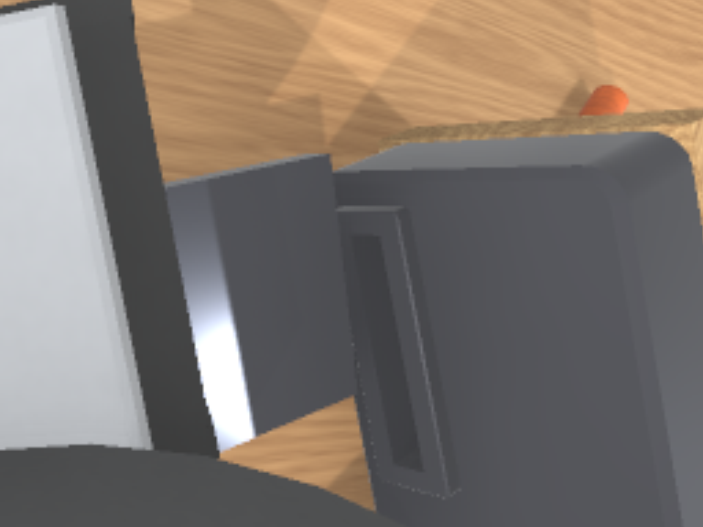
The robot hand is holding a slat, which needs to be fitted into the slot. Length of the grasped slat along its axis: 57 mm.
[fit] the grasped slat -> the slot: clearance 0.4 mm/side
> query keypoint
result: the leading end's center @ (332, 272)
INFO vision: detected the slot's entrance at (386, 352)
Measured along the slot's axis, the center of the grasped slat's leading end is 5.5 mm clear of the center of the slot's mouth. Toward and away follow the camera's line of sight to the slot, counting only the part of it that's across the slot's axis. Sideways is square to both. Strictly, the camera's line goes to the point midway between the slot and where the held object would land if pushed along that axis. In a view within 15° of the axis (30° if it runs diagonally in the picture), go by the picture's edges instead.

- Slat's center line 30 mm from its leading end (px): (220, 307)
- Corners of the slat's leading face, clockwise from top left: (307, 153), (331, 153), (358, 393), (334, 387)
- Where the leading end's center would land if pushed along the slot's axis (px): (349, 264)
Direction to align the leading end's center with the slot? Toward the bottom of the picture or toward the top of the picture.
Down
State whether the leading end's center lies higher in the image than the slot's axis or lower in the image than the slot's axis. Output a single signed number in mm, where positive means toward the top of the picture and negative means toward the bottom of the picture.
18.3
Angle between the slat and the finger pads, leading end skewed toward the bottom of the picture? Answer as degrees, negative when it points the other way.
5
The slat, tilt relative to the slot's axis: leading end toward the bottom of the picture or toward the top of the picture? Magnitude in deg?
Down, 6°
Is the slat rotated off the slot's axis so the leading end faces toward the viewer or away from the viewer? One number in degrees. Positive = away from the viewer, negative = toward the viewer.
-1
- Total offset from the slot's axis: 18.7 mm
